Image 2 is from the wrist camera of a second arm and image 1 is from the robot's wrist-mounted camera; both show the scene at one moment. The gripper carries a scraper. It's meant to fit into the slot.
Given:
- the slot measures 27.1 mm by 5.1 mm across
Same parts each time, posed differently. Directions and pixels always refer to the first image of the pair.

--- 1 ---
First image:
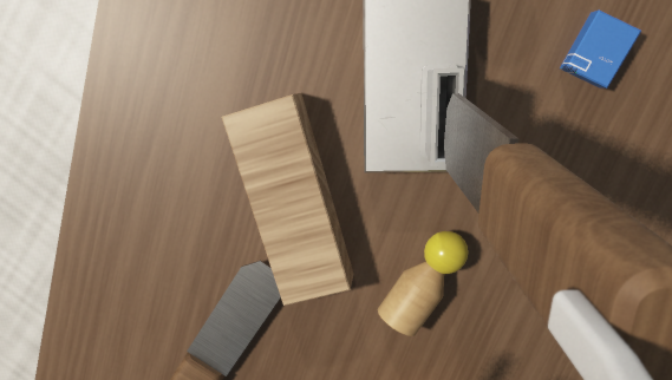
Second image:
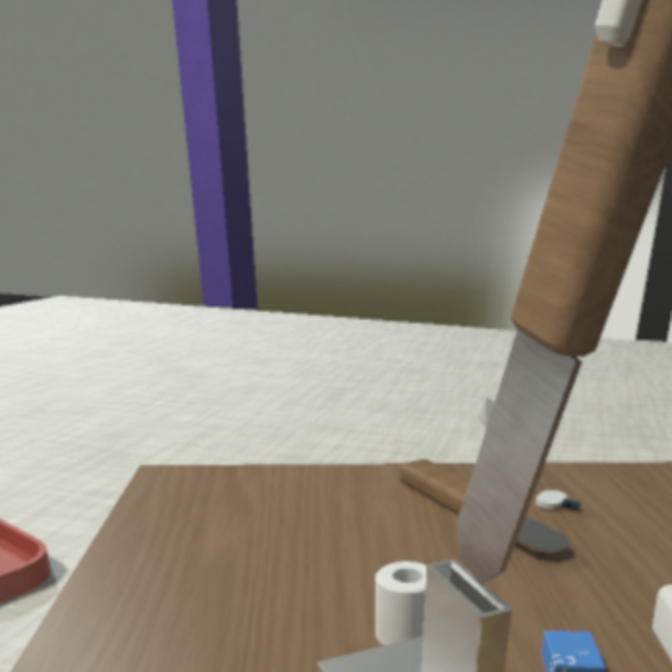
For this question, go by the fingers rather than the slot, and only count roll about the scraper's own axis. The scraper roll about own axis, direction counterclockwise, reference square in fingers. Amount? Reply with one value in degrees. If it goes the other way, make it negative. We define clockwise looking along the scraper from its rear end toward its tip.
0
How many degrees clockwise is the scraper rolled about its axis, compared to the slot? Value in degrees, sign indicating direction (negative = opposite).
1

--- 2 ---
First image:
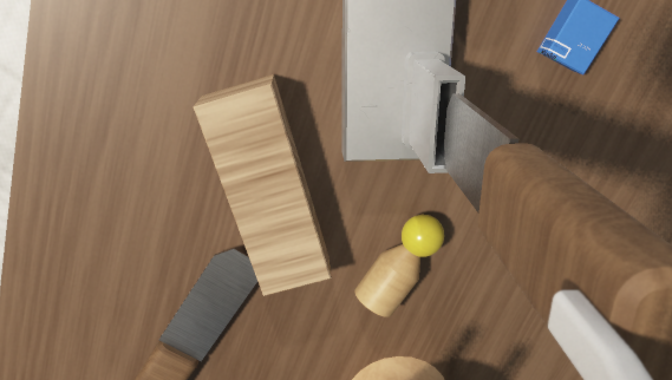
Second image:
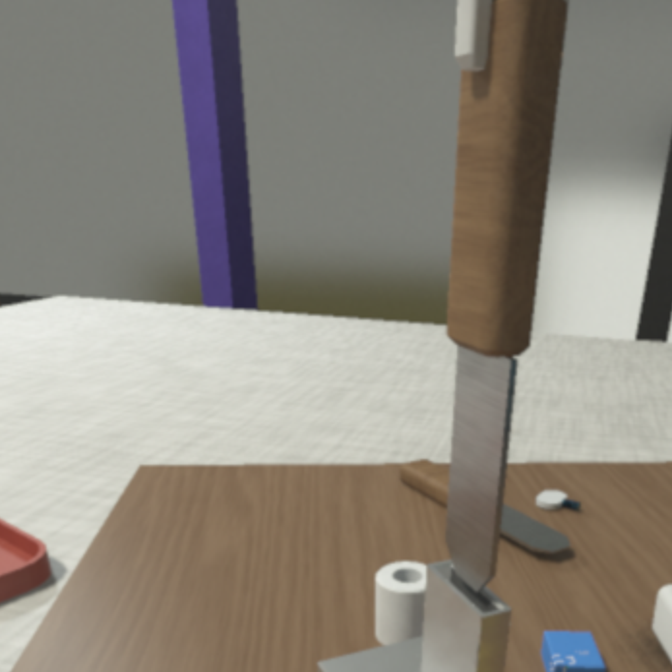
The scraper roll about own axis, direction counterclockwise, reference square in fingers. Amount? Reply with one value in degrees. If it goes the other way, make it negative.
0
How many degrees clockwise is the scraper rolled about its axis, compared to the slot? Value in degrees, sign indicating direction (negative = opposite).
0
